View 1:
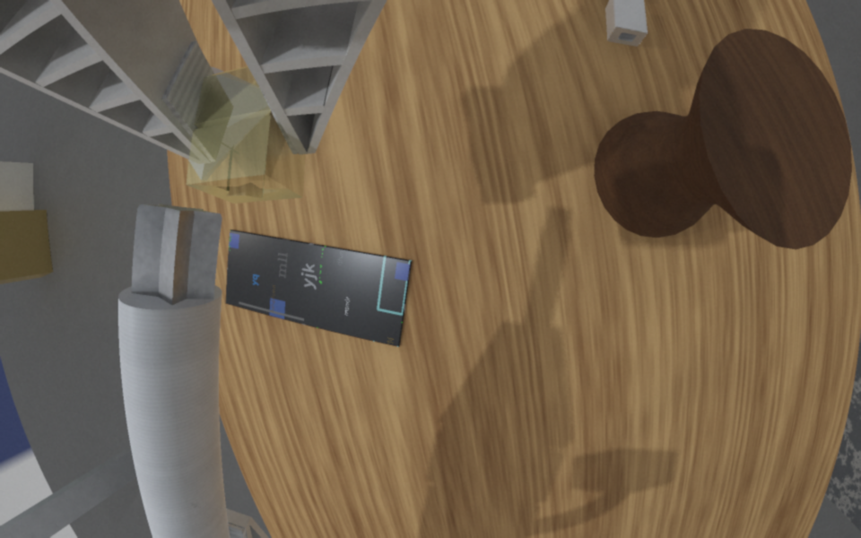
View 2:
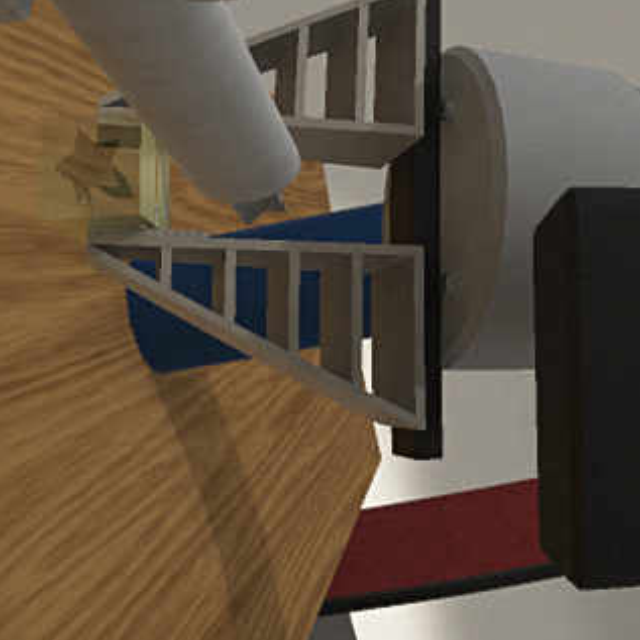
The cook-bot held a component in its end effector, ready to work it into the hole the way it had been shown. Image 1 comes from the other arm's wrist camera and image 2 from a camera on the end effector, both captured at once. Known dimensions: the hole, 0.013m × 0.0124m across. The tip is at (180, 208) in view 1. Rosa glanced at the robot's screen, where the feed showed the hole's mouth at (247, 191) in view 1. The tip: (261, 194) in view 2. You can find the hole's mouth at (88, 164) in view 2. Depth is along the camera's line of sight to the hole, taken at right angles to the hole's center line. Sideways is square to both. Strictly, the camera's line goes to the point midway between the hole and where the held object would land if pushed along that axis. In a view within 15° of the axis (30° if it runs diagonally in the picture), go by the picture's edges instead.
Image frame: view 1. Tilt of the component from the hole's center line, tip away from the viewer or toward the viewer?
toward
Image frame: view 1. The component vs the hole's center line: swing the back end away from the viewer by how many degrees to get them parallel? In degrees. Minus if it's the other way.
-14
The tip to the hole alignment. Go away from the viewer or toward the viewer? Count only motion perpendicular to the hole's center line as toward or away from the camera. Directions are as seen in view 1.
away
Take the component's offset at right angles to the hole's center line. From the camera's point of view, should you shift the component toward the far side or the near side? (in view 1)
The far side
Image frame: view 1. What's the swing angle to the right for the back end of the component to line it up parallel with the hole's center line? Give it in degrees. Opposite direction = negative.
5
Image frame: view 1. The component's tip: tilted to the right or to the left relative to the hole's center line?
right
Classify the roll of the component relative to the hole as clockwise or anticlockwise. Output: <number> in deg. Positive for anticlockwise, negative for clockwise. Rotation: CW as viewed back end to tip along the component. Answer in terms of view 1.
-4
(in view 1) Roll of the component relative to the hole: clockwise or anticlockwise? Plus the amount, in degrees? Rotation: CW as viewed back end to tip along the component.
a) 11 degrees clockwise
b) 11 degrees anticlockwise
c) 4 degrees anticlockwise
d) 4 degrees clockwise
d
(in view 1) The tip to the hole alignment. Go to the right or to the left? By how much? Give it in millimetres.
right, 10.1 mm
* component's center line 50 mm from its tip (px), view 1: (191, 529)
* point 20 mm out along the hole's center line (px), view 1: (244, 292)
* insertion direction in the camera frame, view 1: [-0.02, -1.00, 0.05]
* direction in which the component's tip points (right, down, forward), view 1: [0.18, -0.98, -0.11]
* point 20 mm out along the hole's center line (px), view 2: (49, 132)
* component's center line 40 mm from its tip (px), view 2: (170, 51)
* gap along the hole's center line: 9.9 mm
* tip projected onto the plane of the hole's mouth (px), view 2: (268, 206)
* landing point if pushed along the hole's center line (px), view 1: (190, 129)
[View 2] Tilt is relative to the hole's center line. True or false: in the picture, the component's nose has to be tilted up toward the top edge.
True
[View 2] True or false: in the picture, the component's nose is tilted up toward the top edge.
False
